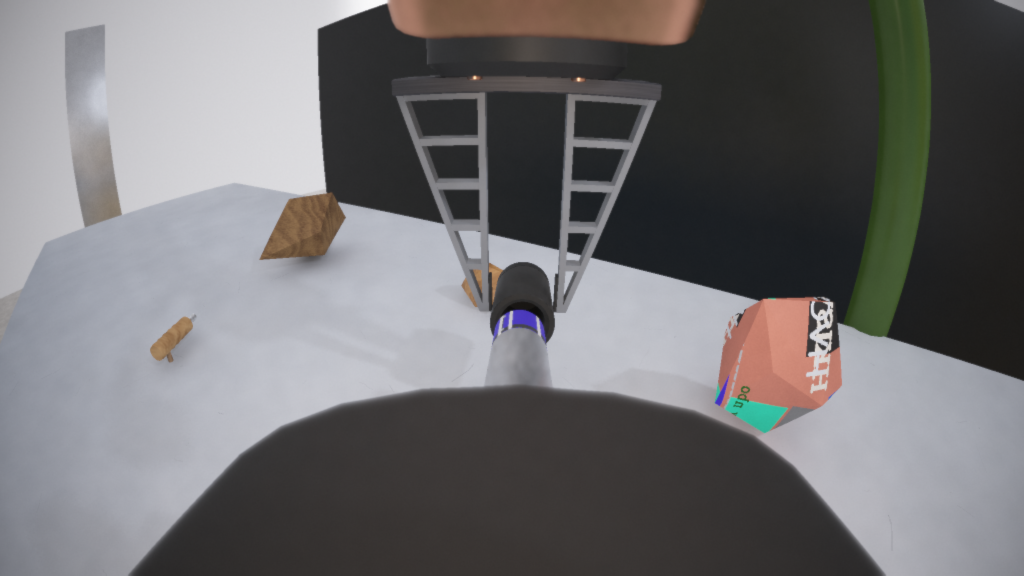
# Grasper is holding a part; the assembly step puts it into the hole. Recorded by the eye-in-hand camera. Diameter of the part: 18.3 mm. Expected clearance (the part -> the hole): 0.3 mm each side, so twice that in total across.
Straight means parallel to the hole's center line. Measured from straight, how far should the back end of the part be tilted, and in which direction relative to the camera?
7°, away from the camera
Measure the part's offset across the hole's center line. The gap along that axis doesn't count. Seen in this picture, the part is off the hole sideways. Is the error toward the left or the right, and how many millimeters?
Toward the left, 1.1 mm
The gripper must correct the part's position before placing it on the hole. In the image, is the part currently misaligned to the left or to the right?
To the left
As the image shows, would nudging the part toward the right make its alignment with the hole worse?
No
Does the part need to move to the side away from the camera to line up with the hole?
Yes
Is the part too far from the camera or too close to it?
Too close to the camera, by 4.9 mm.
